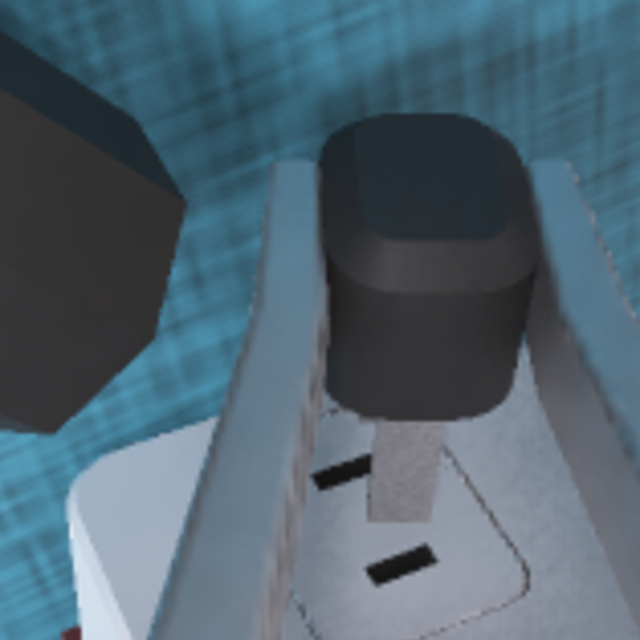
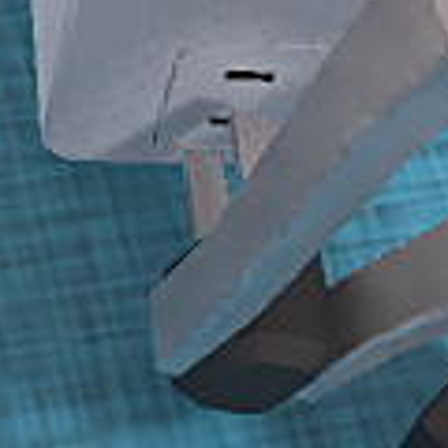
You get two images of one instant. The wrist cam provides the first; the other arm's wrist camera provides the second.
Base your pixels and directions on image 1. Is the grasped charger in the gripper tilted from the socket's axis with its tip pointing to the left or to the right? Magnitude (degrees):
0°
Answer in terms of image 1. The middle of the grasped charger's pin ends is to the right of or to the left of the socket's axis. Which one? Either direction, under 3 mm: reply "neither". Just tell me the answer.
neither
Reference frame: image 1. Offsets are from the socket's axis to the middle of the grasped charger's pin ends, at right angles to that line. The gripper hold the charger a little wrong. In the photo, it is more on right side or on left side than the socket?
Right side
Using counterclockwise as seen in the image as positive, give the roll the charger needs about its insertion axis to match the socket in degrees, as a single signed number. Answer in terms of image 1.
23
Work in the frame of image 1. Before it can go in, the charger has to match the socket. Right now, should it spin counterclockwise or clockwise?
counterclockwise
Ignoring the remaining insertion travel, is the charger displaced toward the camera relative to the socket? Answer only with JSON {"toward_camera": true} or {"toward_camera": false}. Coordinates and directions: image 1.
{"toward_camera": false}
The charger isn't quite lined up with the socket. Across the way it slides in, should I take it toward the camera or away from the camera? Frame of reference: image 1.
toward
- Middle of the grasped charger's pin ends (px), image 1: (392, 467)
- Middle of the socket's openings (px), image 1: (372, 517)
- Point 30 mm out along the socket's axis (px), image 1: (394, 325)
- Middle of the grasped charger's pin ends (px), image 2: (225, 134)
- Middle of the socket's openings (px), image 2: (241, 99)
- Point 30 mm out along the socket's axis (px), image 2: (263, 278)
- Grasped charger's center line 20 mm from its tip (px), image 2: (239, 253)
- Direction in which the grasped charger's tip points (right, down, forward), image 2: [-0.03, -0.86, 0.51]
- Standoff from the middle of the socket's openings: 5.1 mm
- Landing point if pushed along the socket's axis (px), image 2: (221, 104)
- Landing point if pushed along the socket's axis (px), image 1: (388, 497)
